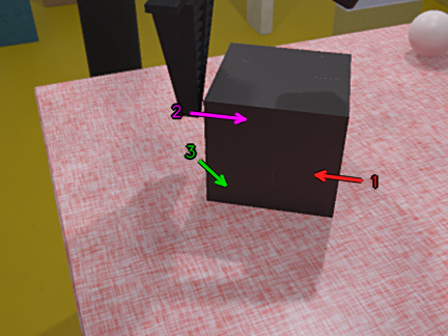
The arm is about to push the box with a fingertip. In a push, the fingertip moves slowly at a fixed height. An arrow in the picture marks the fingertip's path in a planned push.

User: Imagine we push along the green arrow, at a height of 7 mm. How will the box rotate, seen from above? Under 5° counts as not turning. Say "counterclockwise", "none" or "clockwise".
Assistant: counterclockwise
